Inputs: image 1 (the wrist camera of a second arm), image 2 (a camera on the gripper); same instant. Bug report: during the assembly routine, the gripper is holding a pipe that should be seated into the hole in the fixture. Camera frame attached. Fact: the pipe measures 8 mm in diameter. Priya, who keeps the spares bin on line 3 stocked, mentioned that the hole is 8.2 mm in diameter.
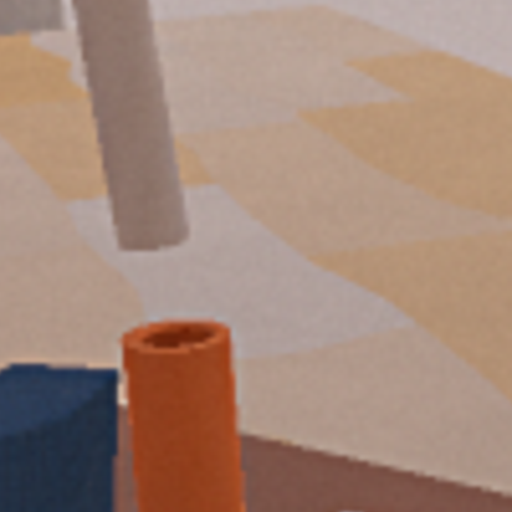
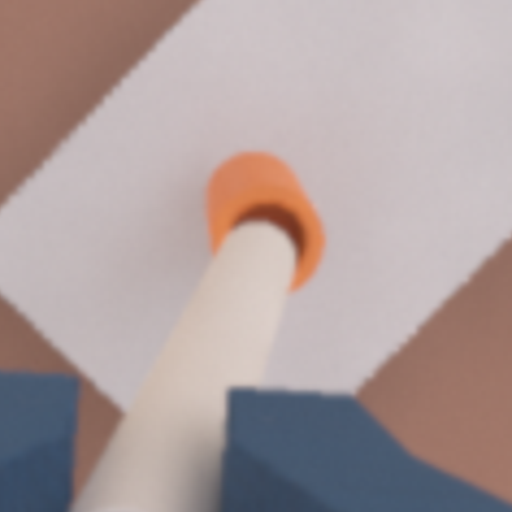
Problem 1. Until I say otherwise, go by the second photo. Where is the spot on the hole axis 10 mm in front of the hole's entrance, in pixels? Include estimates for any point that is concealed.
(271, 252)
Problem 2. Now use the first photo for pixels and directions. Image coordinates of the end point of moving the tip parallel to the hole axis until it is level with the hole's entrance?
(162, 338)
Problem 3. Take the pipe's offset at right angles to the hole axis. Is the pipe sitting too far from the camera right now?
No
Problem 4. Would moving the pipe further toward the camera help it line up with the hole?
No
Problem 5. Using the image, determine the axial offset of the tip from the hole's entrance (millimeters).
11.1
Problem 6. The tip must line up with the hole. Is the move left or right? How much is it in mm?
1.5 mm right
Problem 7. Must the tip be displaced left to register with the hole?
No
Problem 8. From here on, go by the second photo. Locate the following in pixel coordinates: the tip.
(256, 261)
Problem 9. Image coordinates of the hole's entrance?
(267, 241)
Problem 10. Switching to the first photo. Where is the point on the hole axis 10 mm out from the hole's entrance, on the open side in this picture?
(168, 247)
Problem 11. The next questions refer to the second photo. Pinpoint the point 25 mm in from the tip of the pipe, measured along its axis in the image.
(242, 295)
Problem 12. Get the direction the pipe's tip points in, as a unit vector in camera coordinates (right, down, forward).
[0.12, -0.19, 0.97]
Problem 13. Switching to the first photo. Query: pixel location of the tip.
(154, 240)
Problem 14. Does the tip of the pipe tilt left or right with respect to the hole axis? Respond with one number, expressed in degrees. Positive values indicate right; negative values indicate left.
5
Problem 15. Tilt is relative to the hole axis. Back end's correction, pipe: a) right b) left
a
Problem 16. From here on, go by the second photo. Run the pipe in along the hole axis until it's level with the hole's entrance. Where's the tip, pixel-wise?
(253, 248)
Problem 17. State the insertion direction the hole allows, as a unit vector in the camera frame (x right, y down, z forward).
[0.03, -0.19, 0.98]
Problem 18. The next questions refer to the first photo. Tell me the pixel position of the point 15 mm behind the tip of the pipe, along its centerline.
(129, 106)
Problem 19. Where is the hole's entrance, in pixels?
(176, 334)
